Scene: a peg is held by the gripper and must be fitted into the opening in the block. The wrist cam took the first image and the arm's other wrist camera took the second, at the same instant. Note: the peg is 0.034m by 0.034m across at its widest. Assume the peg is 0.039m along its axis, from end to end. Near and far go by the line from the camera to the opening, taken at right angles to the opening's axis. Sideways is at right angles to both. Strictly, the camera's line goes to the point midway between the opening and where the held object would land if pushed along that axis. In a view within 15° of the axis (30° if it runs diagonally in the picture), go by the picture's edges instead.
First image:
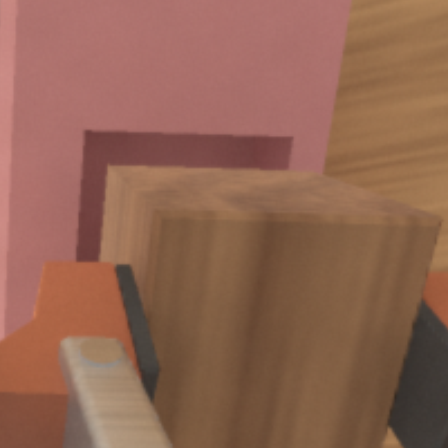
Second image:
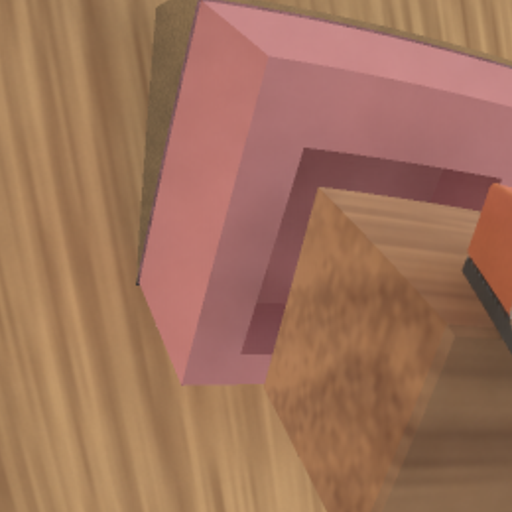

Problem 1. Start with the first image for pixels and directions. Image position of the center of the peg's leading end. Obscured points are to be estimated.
(195, 266)
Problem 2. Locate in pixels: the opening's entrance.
(178, 240)
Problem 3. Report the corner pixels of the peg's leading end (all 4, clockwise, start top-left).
(111, 169), (305, 175), (271, 354), (96, 349)
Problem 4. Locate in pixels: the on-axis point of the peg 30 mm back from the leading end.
(252, 325)
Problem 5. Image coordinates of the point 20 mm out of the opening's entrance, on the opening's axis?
(219, 261)
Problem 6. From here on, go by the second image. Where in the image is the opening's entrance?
(373, 264)
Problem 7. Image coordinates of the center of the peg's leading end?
(386, 298)
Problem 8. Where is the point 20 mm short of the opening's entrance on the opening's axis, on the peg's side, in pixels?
(430, 336)
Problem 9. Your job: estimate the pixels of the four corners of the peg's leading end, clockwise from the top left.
(319, 190), (501, 218), (436, 384), (268, 379)
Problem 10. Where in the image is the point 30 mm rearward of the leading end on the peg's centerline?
(479, 412)
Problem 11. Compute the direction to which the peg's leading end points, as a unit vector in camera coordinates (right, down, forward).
[-0.24, -0.61, 0.75]
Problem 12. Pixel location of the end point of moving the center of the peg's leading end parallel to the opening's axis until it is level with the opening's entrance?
(359, 263)
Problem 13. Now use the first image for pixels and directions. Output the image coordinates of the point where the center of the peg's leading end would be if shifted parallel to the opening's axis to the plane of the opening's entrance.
(176, 255)
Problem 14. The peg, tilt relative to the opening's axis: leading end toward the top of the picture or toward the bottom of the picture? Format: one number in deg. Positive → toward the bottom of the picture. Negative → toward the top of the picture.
-6
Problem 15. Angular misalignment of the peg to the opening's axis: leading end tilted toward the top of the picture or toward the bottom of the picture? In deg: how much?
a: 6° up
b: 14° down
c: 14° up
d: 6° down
a
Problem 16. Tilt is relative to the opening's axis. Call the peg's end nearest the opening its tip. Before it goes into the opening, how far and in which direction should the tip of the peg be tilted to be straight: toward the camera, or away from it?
3° toward the camera
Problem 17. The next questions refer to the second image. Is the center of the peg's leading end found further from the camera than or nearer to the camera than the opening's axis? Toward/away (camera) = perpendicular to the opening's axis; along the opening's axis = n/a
nearer
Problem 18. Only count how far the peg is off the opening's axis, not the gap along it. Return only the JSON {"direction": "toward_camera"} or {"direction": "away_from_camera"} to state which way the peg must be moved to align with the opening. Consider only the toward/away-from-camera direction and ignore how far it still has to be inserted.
{"direction": "away_from_camera"}
